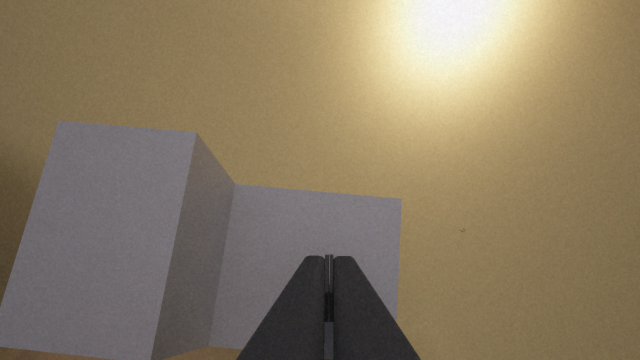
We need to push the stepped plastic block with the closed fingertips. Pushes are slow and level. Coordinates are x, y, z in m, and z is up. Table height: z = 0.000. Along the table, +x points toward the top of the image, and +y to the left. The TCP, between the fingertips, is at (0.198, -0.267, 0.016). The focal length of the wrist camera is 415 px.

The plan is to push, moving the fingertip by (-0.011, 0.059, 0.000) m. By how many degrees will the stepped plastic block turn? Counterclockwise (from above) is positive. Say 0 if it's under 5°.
-35

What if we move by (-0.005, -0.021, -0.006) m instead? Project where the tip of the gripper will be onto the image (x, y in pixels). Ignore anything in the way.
(393, 285)
